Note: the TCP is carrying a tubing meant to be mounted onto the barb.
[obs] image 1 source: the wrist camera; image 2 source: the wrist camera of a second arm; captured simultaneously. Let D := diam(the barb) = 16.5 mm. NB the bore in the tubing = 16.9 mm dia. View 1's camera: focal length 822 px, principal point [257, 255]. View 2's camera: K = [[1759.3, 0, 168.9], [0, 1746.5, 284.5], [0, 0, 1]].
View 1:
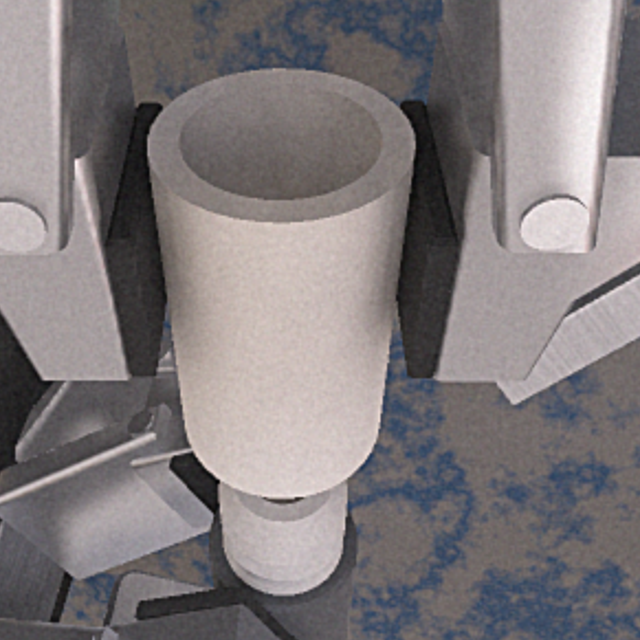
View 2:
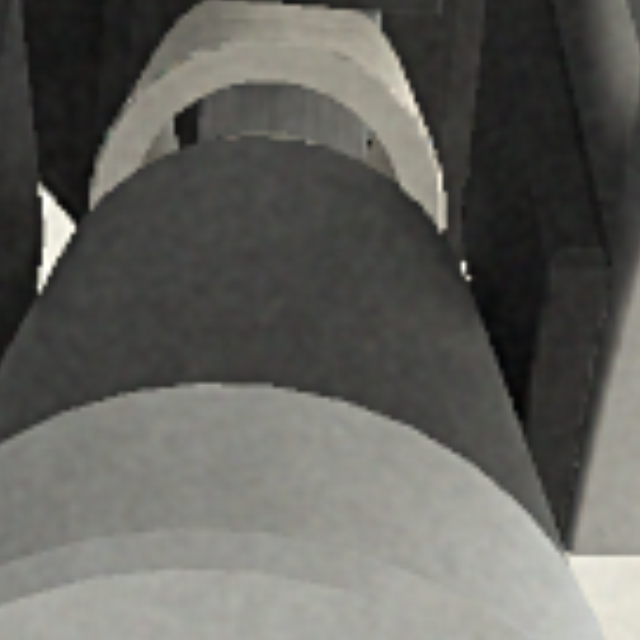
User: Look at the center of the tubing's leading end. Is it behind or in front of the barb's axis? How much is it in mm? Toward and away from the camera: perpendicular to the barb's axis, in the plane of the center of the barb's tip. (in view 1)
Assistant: 0.1 mm behind
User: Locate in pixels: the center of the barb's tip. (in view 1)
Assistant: [283, 474]
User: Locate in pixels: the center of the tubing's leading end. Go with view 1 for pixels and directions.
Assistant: [281, 413]
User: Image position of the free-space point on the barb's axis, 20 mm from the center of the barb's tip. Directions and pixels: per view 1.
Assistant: [282, 371]
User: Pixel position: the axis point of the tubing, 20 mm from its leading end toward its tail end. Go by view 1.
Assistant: [281, 289]
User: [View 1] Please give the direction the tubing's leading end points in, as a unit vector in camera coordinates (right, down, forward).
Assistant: [0.02, 0.74, 0.68]
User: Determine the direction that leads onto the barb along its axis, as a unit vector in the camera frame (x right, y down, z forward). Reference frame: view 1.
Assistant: [0.02, 0.74, 0.68]
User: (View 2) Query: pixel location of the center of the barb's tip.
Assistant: [263, 266]
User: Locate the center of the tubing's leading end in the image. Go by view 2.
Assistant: [265, 214]
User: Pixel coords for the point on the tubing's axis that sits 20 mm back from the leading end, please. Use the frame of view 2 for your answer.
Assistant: [270, 154]
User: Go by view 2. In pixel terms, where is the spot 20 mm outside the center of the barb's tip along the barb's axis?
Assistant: [269, 191]
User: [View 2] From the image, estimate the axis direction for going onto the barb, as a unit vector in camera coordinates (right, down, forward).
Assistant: [-0.07, 0.26, -0.96]
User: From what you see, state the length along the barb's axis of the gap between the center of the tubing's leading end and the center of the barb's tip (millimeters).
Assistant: 12.5
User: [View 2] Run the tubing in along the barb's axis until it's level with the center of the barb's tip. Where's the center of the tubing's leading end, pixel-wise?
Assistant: [261, 264]
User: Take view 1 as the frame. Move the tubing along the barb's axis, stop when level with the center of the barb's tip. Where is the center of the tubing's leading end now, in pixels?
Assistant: [282, 474]
